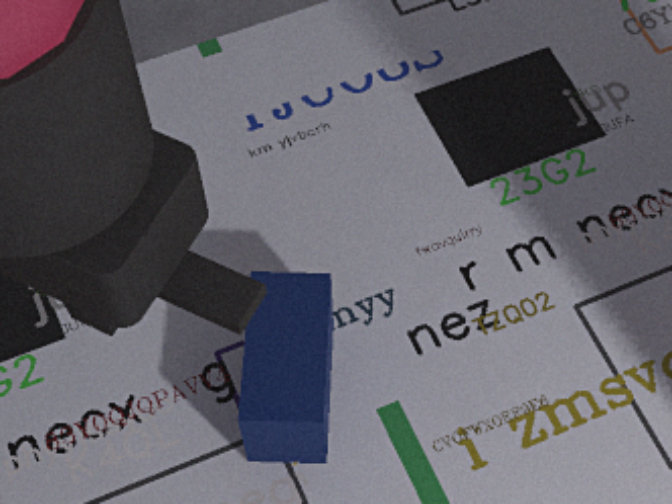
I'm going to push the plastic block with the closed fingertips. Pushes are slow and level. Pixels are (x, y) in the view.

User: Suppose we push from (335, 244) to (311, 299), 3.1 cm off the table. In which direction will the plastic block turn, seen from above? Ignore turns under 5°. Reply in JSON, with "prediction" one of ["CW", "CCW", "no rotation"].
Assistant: {"prediction": "no rotation"}
